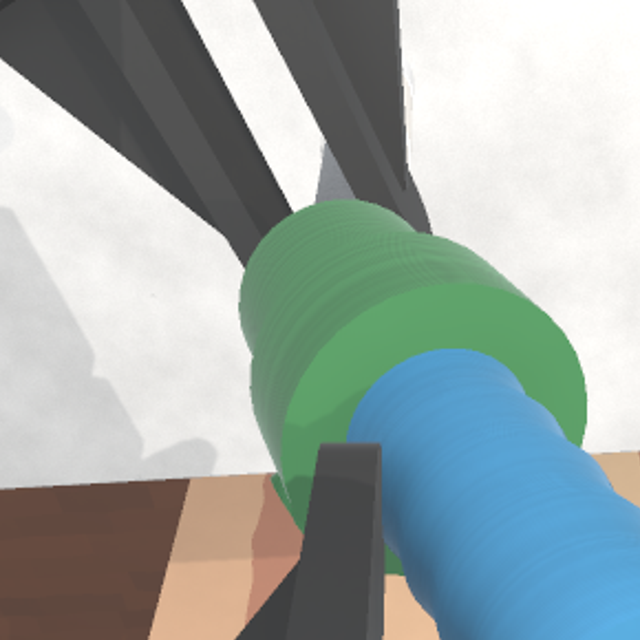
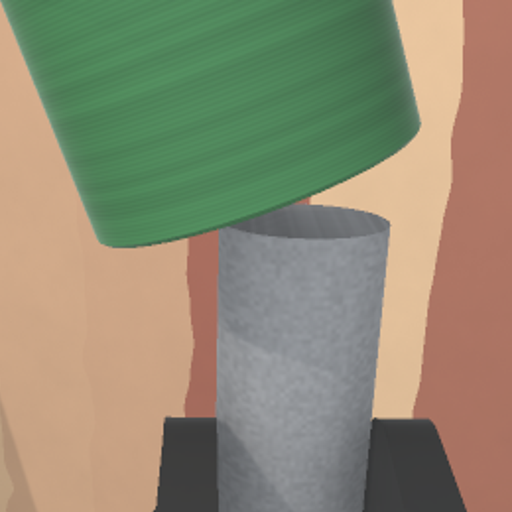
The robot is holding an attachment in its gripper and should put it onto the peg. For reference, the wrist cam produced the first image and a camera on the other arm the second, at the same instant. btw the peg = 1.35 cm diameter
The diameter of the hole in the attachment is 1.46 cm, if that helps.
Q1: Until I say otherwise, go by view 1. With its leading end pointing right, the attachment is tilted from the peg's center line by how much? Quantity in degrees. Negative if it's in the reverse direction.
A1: -16
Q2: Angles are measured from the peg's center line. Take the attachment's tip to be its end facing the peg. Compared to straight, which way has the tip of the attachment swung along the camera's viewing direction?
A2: Away from the camera
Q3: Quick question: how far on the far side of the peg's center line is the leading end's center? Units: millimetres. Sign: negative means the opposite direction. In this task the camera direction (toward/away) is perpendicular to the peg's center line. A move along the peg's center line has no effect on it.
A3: -9.1
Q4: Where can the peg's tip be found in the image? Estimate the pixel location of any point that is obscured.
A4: [345, 352]
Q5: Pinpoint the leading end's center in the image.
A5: [340, 302]
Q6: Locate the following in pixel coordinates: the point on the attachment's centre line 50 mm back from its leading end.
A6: [499, 523]
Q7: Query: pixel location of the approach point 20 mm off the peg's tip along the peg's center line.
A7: [335, 452]
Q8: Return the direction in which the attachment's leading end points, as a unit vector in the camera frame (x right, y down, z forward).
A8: [-0.32, -0.53, 0.79]
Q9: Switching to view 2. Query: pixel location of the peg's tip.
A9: [304, 220]
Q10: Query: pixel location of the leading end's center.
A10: [255, 182]
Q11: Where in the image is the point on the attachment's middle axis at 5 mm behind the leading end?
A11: [232, 109]
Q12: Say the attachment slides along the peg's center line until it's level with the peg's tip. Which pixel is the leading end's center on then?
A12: [253, 242]
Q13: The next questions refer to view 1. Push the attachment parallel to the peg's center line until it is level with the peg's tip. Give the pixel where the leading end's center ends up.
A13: [342, 284]
